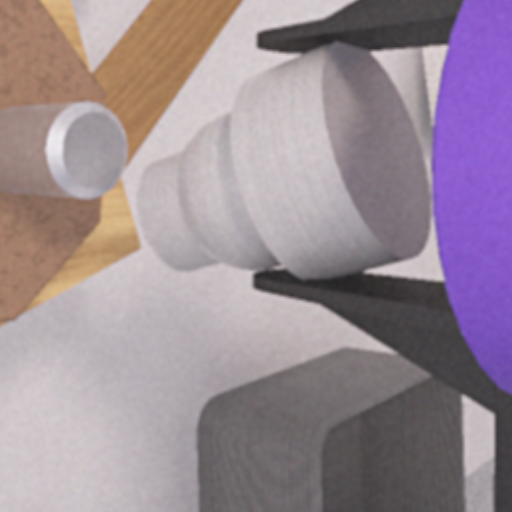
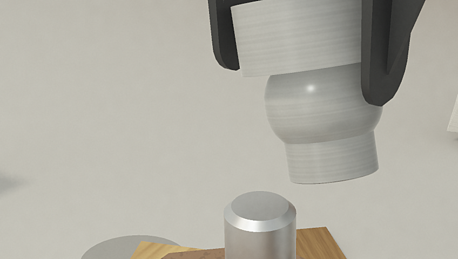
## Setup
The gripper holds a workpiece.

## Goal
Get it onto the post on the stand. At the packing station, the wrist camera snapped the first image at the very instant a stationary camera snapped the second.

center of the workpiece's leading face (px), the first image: (174, 215)
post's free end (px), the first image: (94, 150)
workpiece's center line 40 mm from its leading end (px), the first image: (345, 158)
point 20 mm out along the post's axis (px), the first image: (160, 150)
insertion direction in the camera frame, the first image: [-0.73, -0.01, 0.69]
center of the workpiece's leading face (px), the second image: (333, 174)
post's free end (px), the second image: (259, 205)
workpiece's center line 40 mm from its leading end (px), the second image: (312, 23)
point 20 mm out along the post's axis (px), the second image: (259, 137)
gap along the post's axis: 5.9 mm
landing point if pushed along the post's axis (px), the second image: (333, 193)
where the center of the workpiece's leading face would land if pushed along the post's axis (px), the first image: (156, 213)
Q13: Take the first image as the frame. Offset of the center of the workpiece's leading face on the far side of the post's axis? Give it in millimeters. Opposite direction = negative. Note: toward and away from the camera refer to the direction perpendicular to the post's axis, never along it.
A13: +16.4
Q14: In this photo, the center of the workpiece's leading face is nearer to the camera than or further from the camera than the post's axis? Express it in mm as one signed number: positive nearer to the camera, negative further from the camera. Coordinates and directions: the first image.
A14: -16.4
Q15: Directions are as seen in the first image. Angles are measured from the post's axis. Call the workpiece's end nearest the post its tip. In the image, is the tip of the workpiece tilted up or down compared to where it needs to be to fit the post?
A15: down
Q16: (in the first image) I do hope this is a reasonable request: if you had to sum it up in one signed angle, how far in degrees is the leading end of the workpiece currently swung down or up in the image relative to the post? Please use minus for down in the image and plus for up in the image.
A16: -18.1°
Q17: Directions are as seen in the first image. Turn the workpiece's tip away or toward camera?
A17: away
